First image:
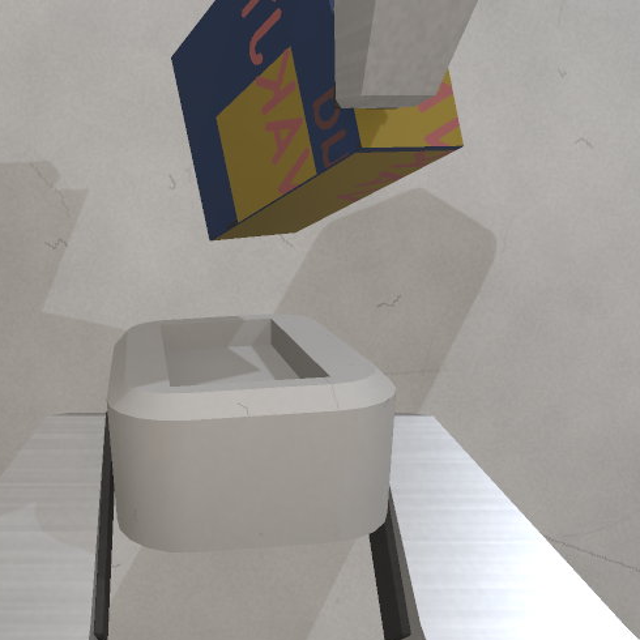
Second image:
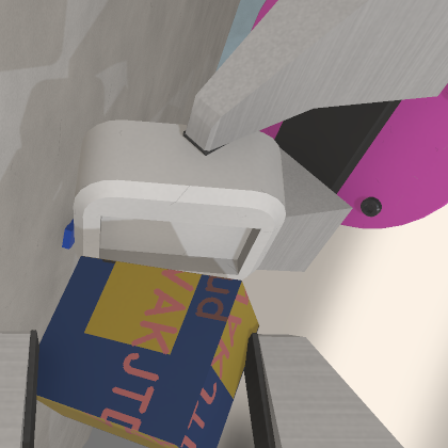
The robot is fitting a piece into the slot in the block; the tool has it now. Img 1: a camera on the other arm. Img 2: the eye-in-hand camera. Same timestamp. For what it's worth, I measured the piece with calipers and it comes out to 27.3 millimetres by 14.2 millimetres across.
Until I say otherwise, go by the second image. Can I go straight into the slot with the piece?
Not yet. Tilt the piece's back end 19° to the right and 6° toward the viewer, pivoting on its leading end. Roll it 26° clockwise, as seen from its back end. Move the piece 0.7 mm to the right and 11.3 mm away from the viewer. Then push it straight in.

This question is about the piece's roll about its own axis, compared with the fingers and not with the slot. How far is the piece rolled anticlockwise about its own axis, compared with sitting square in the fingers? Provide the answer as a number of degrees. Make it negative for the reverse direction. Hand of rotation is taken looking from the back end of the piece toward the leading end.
28
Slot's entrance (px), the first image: x=230, y=346
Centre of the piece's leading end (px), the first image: x=320, y=199
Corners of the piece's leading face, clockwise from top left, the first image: x=209, y=241, x=359, y=148, x=463, y=146, x=295, y=232
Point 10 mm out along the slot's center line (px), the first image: x=228, y=260
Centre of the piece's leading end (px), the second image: x=168, y=289
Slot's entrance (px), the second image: x=173, y=247
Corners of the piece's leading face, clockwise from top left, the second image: x=81, y=255, x=242, y=280, x=259, y=325, x=114, y=296
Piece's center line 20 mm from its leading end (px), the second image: x=121, y=403
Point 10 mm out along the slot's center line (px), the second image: x=172, y=292
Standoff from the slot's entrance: 16.0 mm
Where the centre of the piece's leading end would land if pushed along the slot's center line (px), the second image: x=171, y=210
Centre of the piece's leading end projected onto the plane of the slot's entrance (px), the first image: x=316, y=336
